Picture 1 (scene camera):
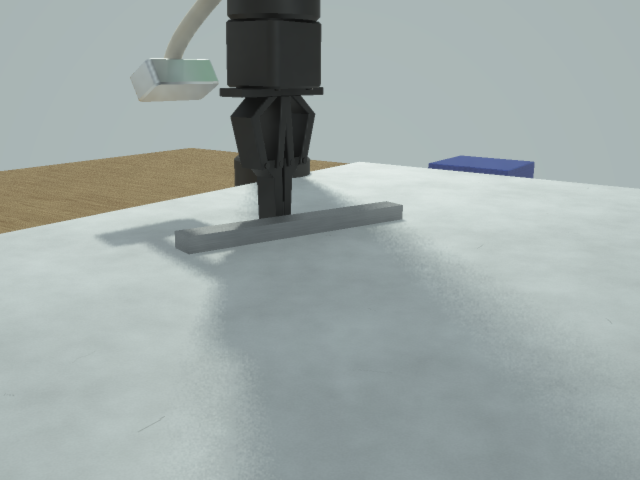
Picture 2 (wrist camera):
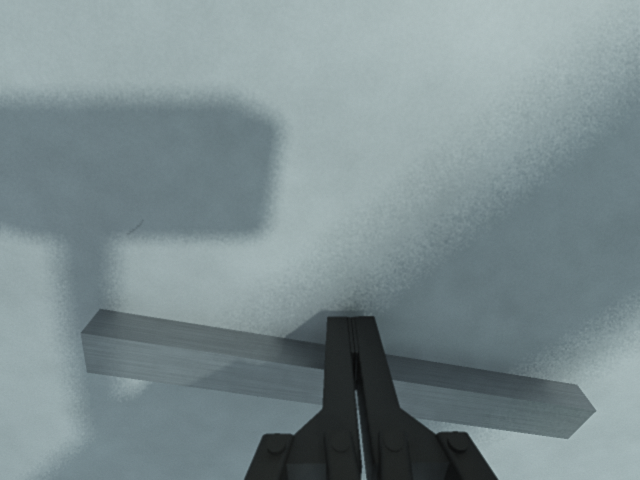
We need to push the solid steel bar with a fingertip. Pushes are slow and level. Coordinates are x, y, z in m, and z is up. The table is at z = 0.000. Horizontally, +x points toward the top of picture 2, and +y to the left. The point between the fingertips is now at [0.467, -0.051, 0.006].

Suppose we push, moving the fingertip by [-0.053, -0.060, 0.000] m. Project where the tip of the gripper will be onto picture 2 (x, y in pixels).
[481, 422]

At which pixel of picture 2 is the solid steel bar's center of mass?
[352, 379]

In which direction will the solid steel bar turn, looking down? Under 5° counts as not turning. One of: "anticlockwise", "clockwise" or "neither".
clockwise
